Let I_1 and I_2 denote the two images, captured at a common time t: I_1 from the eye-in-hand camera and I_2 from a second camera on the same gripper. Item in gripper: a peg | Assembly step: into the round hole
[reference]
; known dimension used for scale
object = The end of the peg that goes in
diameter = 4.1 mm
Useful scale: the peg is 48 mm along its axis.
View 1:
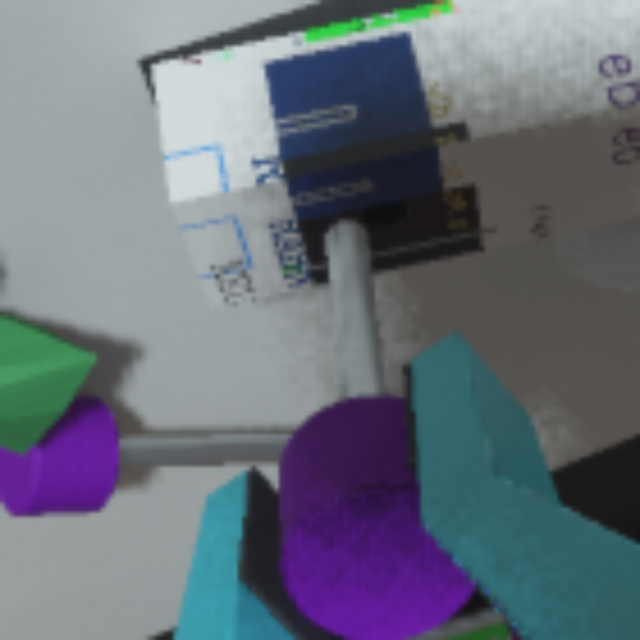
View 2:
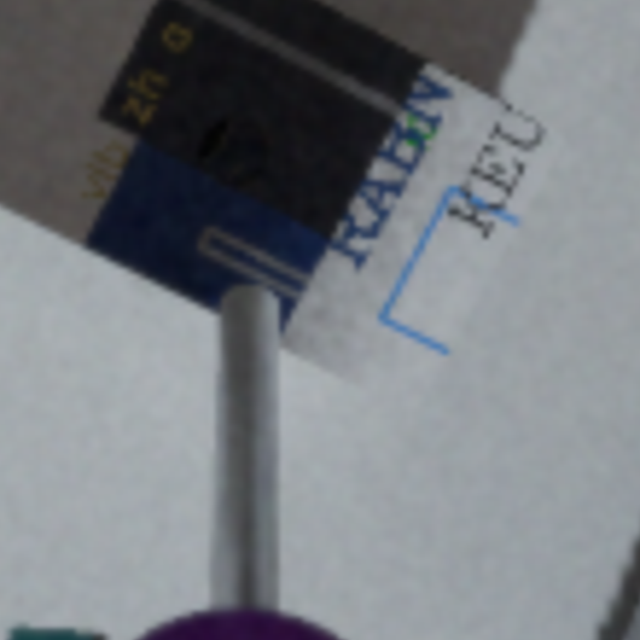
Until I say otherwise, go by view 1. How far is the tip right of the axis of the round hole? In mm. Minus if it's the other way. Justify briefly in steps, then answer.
Tip at x=347, y=238, round hole at x=384, y=214
Gap along the axis ≈ 7.2 mm
Pushed straight in, it lands at x=335, y=179
Its miss has a component of 41.2 px left
Scale that way ≈ 9.6 px/mm
Offset = 41.2 / 9.6 = 4.3 mm
Answer: -4.3

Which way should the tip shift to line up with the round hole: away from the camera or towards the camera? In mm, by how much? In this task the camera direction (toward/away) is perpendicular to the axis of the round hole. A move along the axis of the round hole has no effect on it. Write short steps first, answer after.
View 1: tip at x=347, y=238, round hole at x=384, y=214
View 2: tip at x=249, y=308, round hole at x=235, y=153
Let g be the gap along the axis, d the offset away from view 1's camera, and s the offset to the right in view 1
s ≈ -4.3 mm
In view 1 it looks 1.6 mm out along the axis: 0.86 g + 0.52 d + 0.01 s = 1.6
In view 2 it looks 8.5 mm across the axis (down is positive): -1.0 d + 0.07 s = 8.5
Solving: g = 7.2 mm, d = -8.8 mm
Answer: 8.8 mm away

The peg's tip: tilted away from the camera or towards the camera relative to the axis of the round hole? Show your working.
If it were straight, the peg would be seen about 59° from end-on
It's seen about 31° from end-on
Its tail end leans 59 - 31 = 28° towards the camera, so its tip points away from the camera
Answer: away
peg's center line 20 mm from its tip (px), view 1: x=359, y=353
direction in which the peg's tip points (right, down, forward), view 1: [-0.04, -0.42, 0.91]
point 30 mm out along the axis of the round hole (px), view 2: x=337, y=216
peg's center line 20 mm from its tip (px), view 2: x=245, y=504
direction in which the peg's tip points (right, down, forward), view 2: [0.05, -0.59, 0.80]
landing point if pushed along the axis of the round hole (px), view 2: x=229, y=289

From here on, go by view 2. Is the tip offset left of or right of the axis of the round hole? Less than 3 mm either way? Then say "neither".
neither
